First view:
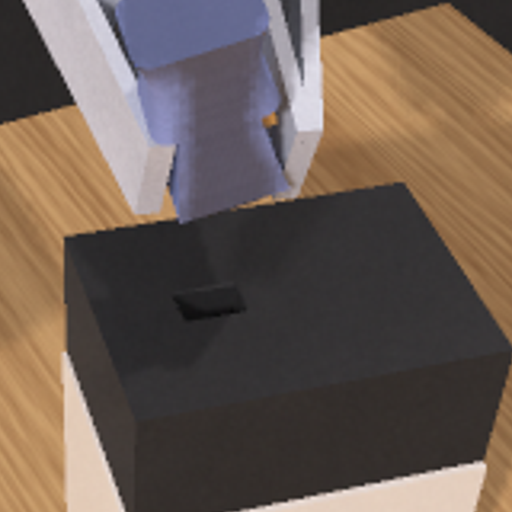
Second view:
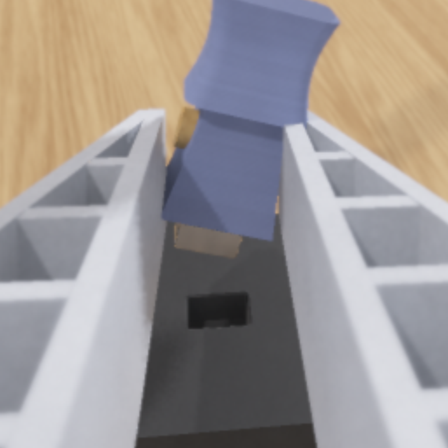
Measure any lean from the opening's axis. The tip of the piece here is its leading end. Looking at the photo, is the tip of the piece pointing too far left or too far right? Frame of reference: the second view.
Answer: It's pointing too far left.

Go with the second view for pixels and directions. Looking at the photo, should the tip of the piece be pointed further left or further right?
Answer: It should be pointed further right.

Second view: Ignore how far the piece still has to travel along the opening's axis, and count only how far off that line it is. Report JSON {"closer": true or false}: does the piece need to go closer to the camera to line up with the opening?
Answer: {"closer": false}

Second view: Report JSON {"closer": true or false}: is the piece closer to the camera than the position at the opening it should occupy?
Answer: {"closer": true}

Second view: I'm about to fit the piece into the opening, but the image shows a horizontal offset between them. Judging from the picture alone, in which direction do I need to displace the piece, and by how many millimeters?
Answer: Right, 2 mm.

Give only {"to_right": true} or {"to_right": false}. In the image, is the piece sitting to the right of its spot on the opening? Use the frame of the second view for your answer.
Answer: {"to_right": false}

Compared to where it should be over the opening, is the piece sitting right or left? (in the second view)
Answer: left

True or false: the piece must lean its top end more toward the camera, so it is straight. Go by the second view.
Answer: True

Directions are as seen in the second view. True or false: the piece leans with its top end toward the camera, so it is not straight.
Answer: False

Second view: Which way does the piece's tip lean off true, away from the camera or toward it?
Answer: Toward
